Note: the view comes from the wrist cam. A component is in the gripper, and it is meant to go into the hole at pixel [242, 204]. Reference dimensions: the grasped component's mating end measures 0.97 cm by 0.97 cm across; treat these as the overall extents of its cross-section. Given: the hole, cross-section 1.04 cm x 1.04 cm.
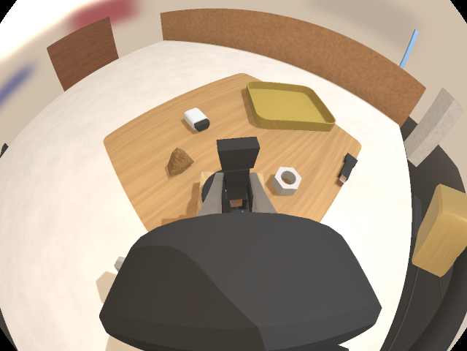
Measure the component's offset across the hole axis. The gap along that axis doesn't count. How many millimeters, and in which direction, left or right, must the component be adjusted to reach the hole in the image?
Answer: 6.5 mm, right
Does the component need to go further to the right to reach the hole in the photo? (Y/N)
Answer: Y
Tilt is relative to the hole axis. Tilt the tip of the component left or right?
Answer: Left
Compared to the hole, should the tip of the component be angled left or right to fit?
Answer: Left.
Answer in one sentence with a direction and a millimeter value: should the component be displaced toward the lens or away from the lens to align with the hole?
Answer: It should be displaced 2.1 mm away from the lens.
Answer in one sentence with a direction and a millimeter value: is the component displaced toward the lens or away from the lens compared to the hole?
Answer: It is displaced 2.1 mm toward the lens.
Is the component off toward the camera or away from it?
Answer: toward
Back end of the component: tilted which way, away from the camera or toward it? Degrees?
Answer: Away from the camera, 2°
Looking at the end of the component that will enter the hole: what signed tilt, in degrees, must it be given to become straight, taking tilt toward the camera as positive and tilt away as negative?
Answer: -2°
